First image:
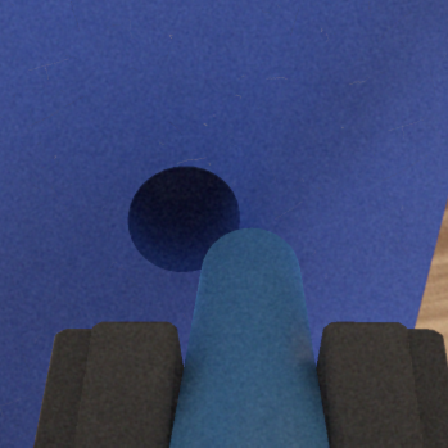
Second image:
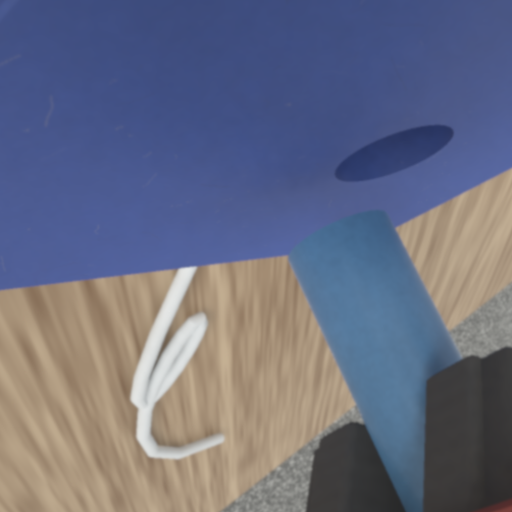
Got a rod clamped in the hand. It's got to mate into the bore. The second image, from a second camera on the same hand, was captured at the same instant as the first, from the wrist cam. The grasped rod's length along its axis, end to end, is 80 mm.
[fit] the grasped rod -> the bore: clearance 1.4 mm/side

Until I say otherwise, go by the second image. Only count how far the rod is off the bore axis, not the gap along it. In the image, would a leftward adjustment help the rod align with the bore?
No
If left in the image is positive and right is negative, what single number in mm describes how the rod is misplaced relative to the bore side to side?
+12 mm
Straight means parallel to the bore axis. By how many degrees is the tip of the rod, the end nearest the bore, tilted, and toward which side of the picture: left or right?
6° to the left
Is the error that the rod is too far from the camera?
Yes
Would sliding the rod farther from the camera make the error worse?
Yes
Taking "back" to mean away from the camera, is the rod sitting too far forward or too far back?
too far back
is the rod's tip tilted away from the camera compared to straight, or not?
yes
